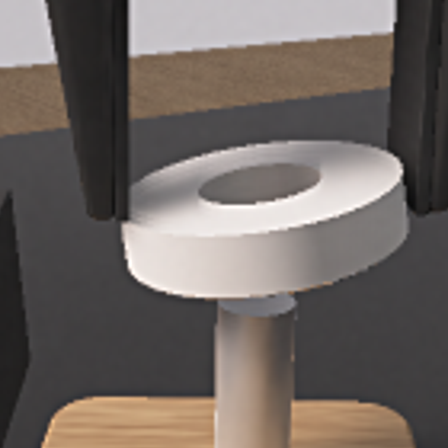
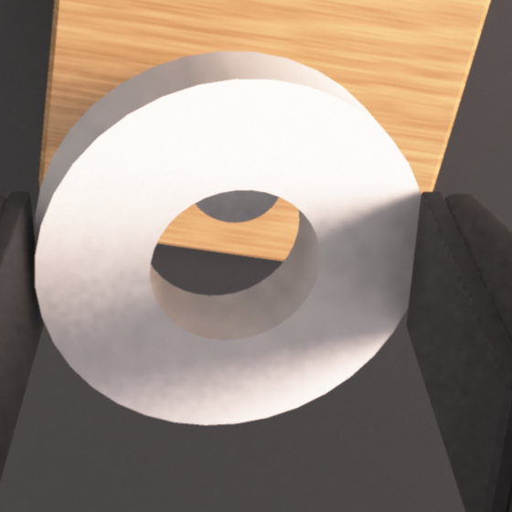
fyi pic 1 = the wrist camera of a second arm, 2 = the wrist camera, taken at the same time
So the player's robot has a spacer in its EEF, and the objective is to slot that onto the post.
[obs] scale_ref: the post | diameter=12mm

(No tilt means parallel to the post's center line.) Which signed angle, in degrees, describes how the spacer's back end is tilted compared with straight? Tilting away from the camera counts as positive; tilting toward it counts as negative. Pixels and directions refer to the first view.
-2°

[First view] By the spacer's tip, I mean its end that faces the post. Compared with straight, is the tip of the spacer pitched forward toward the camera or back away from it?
The tip is pitched back away from the camera.

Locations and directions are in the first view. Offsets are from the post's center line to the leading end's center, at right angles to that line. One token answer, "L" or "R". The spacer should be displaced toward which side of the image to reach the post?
L

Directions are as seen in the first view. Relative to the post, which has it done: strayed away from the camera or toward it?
away

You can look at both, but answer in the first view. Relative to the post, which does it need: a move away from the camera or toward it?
toward

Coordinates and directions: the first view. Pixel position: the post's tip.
(256, 301)

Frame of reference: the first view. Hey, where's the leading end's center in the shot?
(268, 241)

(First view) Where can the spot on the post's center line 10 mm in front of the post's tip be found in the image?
(258, 239)

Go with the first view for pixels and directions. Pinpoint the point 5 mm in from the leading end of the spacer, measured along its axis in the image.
(263, 210)

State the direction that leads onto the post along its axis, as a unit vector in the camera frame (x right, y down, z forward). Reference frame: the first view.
[-0.03, 0.96, 0.29]

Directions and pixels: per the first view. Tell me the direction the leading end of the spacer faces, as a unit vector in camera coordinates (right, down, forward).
[0.13, 0.94, 0.32]

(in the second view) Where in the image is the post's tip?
(235, 180)

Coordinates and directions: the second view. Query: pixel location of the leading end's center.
(221, 227)

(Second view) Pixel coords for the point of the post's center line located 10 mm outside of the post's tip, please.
(237, 218)

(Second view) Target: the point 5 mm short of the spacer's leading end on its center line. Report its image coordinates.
(228, 248)

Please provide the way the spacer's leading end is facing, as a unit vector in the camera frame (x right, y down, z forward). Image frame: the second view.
[-0.17, -0.45, 0.88]

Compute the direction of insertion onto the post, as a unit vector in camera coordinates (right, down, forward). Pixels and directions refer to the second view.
[0.00, -0.46, 0.89]

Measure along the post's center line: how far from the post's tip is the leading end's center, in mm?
9.1 mm

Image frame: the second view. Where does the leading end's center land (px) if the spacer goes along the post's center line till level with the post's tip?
(220, 192)

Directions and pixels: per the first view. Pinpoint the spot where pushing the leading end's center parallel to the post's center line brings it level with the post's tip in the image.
(266, 297)
